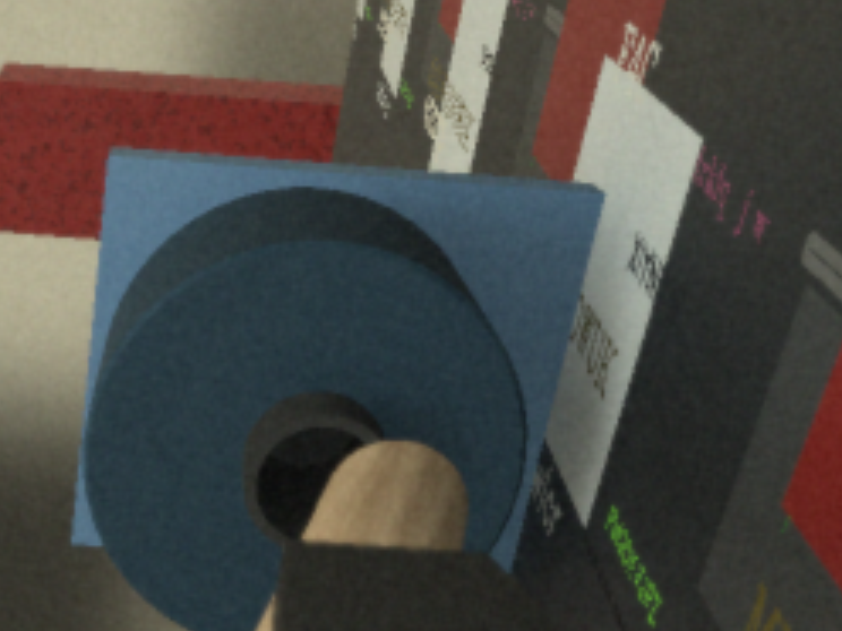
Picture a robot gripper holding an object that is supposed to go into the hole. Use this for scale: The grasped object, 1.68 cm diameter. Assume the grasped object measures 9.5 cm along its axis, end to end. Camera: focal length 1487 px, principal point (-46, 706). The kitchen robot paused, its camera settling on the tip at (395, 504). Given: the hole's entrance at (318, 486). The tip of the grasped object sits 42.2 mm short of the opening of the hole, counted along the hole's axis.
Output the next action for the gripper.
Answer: Tilt the object's back end 9 degrees right and 8 degrees away from the camera, pivoting on its tip. Move the object 9.2 mm left and 10.9 mm away from the camera. Then slide it straight in.
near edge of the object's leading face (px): (386, 454)
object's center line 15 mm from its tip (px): (384, 540)
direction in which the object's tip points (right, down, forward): [0.34, -0.38, 0.86]
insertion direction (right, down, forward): [0.15, -0.48, 0.87]
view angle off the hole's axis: 21 degrees
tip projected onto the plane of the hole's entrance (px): (365, 401)
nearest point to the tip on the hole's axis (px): (338, 602)
